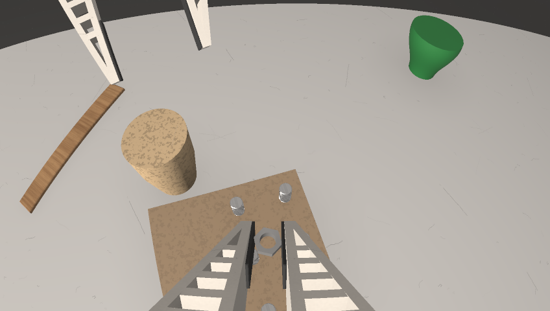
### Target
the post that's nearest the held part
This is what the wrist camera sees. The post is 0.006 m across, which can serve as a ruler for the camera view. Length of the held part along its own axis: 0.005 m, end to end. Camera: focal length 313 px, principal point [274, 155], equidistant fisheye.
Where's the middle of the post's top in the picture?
[251, 254]
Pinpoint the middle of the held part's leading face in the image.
[267, 243]
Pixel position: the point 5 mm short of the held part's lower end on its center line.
[268, 240]
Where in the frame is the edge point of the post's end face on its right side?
[258, 254]
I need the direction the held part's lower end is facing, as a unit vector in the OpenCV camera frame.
[-0.03, 0.50, 0.87]
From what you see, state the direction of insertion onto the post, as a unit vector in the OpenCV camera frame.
[0.00, 0.50, 0.87]
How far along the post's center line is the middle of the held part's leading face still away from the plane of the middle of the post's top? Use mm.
Hard to tell from nearly end-on: about 6 to 20 mm. A side view would settle it.
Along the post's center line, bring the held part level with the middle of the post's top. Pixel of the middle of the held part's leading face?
[268, 249]
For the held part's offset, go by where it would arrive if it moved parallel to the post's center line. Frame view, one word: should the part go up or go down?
down
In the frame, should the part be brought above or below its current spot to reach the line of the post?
Below
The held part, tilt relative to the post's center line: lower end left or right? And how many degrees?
Left, 2°
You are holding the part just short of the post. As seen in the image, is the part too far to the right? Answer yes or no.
Yes
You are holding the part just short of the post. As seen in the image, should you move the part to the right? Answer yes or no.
No
